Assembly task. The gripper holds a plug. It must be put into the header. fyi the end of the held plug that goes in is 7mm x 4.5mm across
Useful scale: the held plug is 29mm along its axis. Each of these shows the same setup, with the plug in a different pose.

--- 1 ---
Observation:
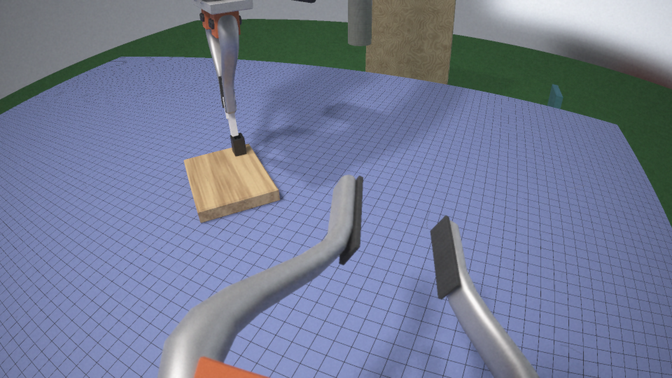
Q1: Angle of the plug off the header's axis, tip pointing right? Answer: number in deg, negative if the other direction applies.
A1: 2
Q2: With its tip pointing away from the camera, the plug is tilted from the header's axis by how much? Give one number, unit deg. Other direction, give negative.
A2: -13
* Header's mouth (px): (237, 136)
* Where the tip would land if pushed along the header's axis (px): (234, 136)
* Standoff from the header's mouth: 0.9 mm

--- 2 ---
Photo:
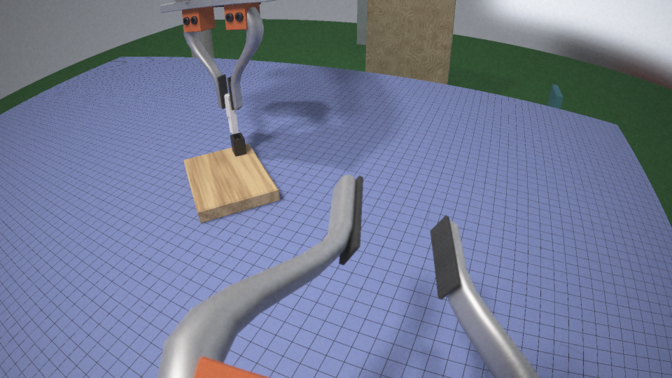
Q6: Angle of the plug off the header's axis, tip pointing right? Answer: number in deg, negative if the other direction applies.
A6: -1
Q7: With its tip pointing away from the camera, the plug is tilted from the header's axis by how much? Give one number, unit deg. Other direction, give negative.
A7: -5
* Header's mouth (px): (237, 136)
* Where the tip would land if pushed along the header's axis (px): (234, 133)
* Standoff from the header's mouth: 0.8 mm

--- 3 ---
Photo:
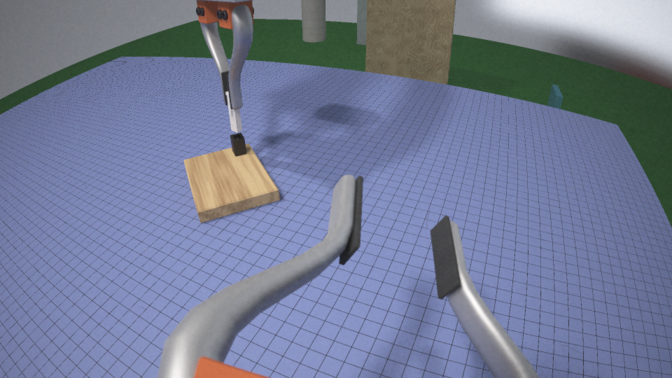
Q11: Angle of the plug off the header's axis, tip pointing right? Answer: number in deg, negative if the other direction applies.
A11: -1
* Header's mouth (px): (237, 136)
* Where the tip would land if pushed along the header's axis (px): (237, 138)
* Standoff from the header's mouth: 6.1 mm

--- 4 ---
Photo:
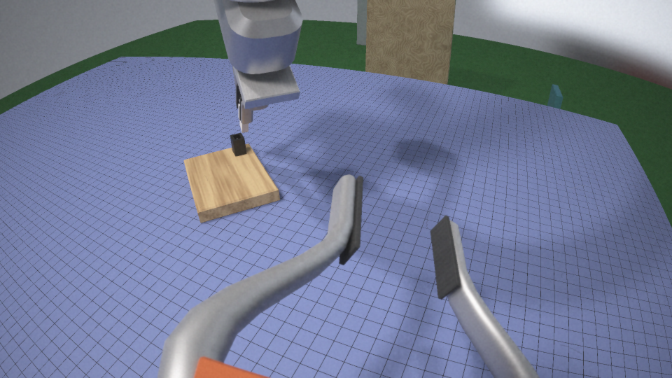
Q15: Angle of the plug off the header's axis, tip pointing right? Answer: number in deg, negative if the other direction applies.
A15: -4
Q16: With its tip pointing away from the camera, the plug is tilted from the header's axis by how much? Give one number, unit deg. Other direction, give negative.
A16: 34
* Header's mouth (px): (237, 136)
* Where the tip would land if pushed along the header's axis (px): (245, 141)
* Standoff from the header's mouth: 10.5 mm

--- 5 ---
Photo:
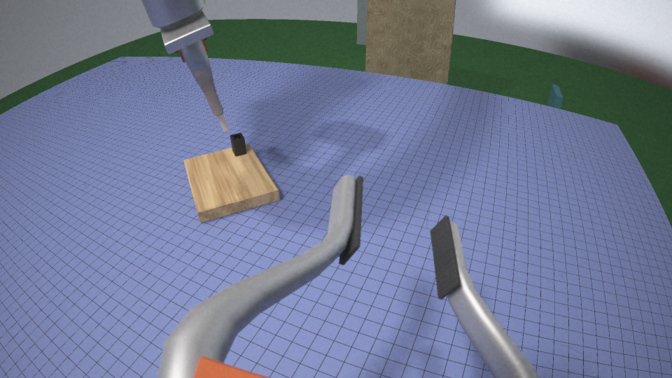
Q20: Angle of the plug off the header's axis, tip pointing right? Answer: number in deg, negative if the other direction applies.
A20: 11
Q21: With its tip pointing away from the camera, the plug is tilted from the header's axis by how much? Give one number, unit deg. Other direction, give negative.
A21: 16
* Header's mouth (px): (237, 136)
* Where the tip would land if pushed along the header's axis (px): (227, 137)
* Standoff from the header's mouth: 7.8 mm

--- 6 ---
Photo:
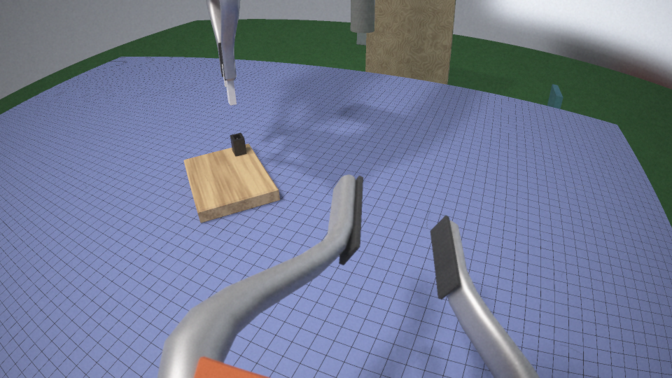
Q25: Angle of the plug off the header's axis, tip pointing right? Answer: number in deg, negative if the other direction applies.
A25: 0
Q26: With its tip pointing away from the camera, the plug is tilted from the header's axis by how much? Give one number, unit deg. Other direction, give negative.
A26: 0
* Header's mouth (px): (237, 136)
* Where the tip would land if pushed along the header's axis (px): (237, 136)
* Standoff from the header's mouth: 26.1 mm

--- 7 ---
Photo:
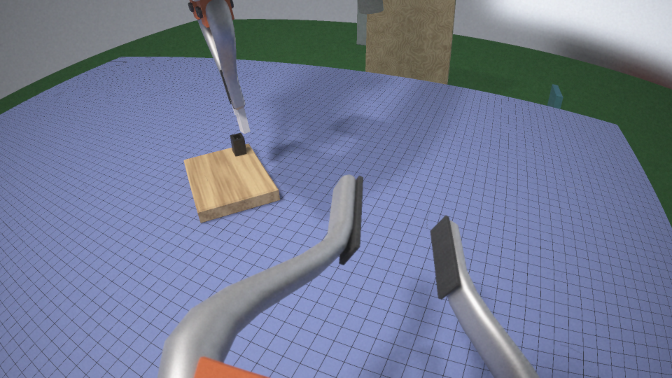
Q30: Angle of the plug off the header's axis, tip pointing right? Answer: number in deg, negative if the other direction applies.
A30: 7
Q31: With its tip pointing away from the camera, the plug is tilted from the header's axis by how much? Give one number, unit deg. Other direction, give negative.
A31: -4
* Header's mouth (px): (237, 136)
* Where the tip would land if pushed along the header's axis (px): (248, 150)
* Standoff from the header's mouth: 14.2 mm

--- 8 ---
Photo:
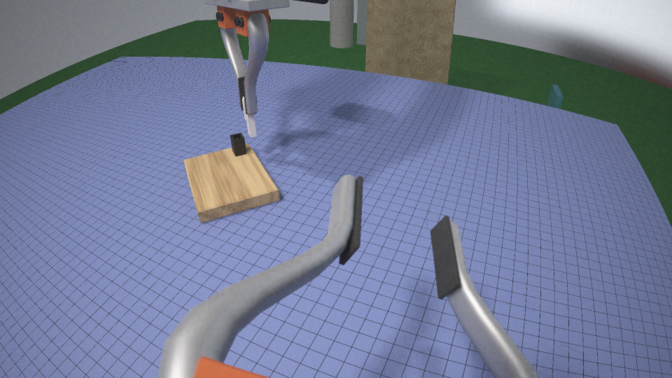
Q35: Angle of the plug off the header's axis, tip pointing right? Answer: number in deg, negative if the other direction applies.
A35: 1
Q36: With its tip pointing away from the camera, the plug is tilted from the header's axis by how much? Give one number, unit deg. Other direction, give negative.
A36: 1
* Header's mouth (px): (237, 136)
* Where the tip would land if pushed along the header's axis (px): (252, 135)
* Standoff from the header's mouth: 0.2 mm
